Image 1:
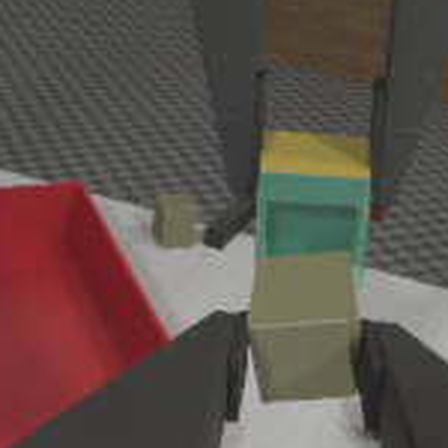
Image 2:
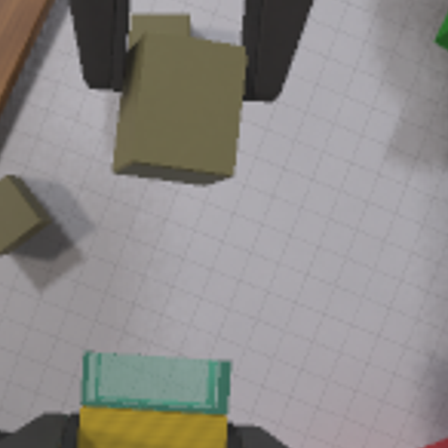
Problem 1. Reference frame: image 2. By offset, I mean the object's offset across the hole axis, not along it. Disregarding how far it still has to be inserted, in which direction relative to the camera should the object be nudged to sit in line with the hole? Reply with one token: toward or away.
away
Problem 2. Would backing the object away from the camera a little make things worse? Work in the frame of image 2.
No
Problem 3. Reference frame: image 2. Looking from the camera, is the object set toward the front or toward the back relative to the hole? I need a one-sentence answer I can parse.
It is set toward the front.
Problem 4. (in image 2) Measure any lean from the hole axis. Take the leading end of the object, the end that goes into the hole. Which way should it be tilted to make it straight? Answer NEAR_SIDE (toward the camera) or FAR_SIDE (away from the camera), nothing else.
NEAR_SIDE
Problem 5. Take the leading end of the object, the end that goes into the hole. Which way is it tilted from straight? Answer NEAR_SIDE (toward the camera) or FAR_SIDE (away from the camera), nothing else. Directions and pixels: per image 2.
FAR_SIDE
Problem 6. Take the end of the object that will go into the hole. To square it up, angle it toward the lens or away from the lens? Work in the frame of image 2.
Toward the lens
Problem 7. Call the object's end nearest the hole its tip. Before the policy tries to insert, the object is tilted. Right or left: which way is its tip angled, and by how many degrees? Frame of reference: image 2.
Left, 3 degrees
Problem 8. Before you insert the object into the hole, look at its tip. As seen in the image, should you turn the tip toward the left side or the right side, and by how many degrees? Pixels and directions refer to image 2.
The right side, 3 degrees
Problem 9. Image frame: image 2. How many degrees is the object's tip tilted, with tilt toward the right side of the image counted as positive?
-3°
